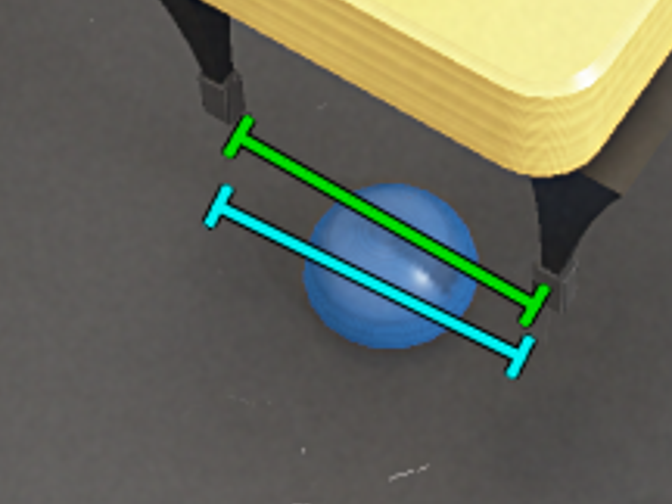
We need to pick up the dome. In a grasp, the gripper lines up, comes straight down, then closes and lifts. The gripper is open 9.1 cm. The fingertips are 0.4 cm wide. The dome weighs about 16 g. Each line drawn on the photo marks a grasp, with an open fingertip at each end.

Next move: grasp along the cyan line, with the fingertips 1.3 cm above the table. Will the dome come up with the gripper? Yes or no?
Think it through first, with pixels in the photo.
Open fingertips: [218, 206] and [520, 356]
Way in: clear.
The fingers overlap it by 0.8 cm from their tips.
They meet a corner or a slope.
That's too steep for friction to hold.
Answer: No
